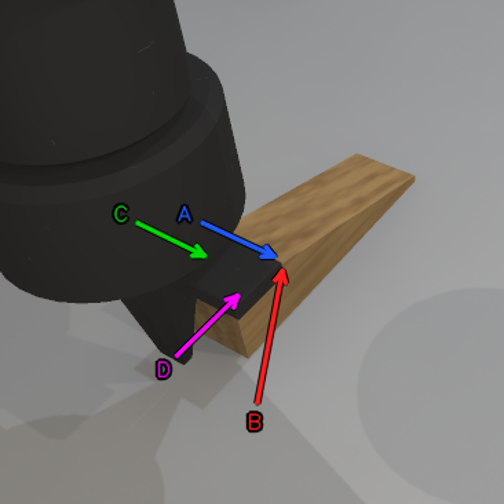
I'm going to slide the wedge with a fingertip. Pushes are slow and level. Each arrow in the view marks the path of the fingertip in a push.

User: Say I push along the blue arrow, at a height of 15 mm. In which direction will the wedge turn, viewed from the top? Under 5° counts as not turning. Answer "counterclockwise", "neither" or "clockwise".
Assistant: counterclockwise
